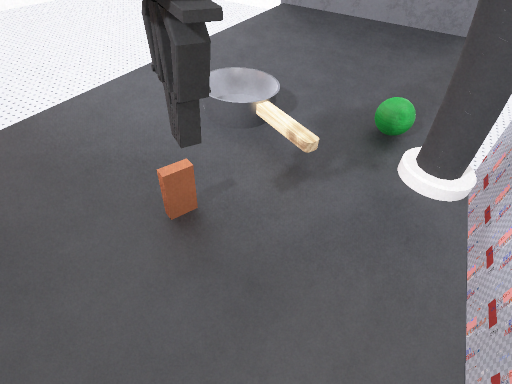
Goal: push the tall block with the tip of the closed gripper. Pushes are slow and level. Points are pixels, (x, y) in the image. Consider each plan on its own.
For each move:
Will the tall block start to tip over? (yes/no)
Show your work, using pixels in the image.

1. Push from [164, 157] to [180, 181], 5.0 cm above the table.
Center of mass: [178, 190]
The push is 5.0 cm up, and the edge of the base is 0.7 cm past the center of mass.
Tipping takes table friction over about 0.1, and most tables have more.
Answer: yes

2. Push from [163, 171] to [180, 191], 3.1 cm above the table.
Center of mass: [178, 190]
The push is 3.1 cm up, and the edge of the base is 0.7 cm past the center of mass.
Tipping takes table friction over about 0.2, and most tables have more.
Answer: yes
